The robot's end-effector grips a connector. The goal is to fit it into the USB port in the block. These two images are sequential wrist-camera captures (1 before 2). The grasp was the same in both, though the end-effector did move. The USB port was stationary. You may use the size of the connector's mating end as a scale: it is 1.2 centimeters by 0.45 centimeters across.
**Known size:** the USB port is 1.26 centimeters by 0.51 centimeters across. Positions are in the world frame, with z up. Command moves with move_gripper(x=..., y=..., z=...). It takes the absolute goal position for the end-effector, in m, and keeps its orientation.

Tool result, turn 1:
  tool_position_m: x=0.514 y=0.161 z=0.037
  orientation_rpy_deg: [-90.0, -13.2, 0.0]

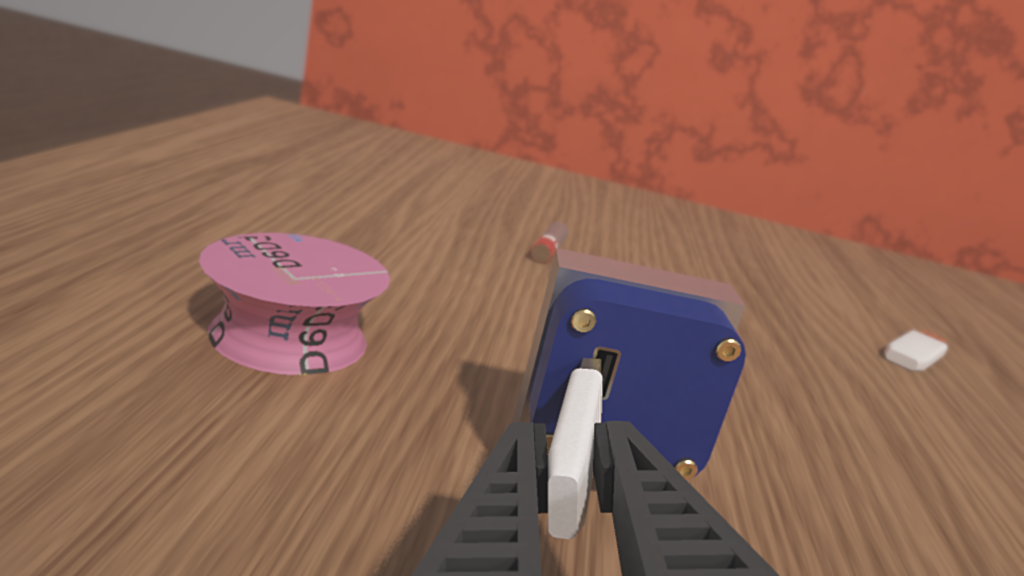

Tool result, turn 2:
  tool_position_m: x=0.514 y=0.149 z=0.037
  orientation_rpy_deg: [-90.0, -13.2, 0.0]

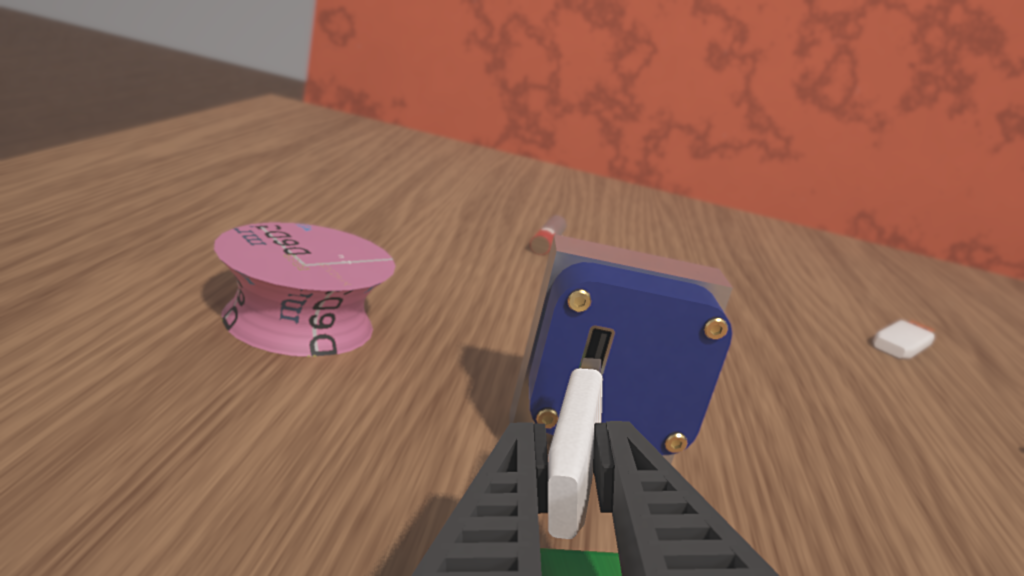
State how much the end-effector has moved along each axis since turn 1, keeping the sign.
x=0.000 y=-0.012 z=0.000
